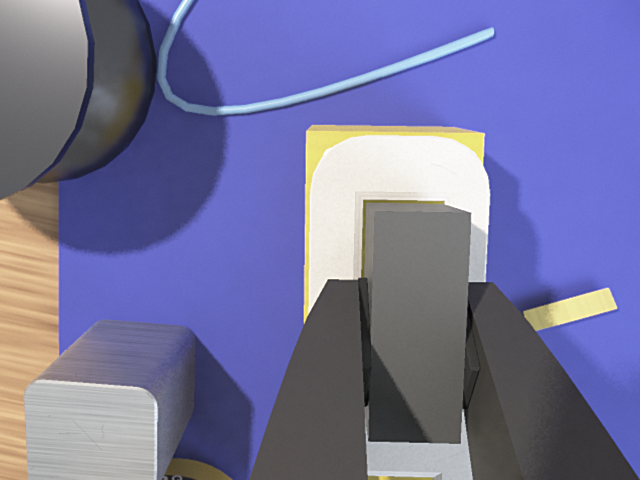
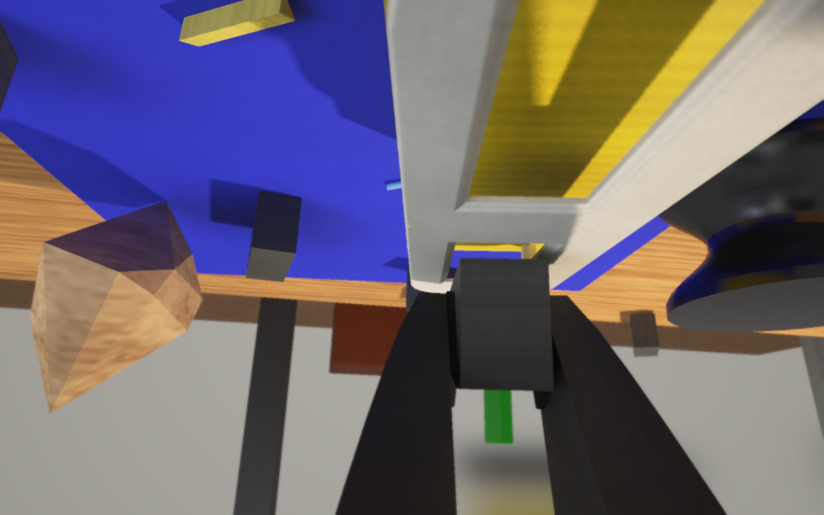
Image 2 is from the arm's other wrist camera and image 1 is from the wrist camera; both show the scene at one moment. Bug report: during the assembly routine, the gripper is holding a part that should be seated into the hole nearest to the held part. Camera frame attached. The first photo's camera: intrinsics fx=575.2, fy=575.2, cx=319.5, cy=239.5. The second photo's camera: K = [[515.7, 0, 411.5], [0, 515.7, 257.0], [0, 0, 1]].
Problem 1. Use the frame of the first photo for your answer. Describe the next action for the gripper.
It's lined up and straight, so guide it straight in.
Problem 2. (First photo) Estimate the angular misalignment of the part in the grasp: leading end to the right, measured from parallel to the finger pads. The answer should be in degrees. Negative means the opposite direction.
0.0
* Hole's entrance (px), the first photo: (401,297)
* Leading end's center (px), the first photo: (402,299)
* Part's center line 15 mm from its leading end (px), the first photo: (410,314)
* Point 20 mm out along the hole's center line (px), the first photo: (412,317)
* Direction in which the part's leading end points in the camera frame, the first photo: [0.02, -0.12, 0.99]
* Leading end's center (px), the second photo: (490,279)
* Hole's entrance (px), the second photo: (489,269)
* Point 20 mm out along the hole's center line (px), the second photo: (490,347)
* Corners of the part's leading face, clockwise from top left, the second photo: (460,257), (548,259), (510,295), (448,293)
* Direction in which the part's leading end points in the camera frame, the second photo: [0.02, -0.97, 0.23]
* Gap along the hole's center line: 3 mm
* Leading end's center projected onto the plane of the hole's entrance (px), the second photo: (489,269)
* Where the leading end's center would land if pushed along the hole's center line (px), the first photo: (400,296)
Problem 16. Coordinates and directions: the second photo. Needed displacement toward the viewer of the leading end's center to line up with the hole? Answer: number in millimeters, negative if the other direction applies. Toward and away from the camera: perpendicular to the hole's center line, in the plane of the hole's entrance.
0
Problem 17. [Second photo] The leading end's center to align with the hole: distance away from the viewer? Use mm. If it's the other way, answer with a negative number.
0
